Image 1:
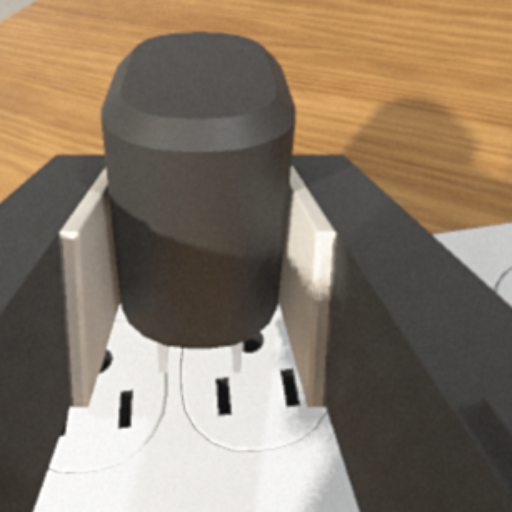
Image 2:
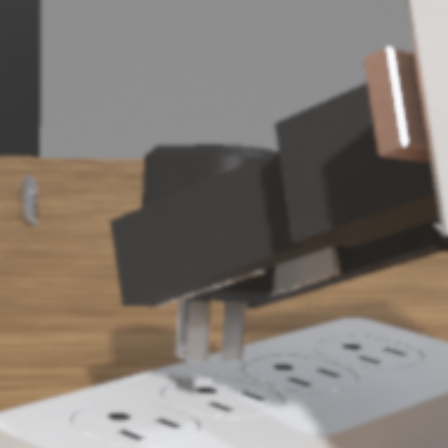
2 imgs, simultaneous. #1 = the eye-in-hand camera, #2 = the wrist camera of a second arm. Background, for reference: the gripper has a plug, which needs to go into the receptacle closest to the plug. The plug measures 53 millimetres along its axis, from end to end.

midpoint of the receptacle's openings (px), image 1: x=253, y=366
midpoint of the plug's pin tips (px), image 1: x=200, y=336
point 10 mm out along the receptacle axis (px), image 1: x=247, y=338
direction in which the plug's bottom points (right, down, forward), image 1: [0.00, 0.86, 0.51]
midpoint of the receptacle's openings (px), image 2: x=222, y=396
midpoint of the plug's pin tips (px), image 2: x=200, y=359
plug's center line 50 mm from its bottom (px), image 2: x=212, y=159
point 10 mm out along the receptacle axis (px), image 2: x=224, y=360
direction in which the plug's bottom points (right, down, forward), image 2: [-0.06, 0.98, 0.17]
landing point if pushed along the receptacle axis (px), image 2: x=197, y=402
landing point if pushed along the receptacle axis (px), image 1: x=209, y=368

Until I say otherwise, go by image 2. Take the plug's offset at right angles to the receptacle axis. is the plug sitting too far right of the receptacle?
no

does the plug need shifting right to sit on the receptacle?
yes

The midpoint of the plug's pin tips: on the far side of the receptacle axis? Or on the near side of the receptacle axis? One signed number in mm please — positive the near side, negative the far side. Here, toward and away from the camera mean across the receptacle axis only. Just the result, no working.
5.8

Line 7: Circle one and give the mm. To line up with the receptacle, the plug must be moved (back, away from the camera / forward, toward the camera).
Back, away from the camera, 5.8 mm

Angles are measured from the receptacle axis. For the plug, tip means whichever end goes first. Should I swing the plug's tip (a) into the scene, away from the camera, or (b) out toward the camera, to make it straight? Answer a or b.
a

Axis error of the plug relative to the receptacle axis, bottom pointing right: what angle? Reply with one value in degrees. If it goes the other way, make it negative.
0
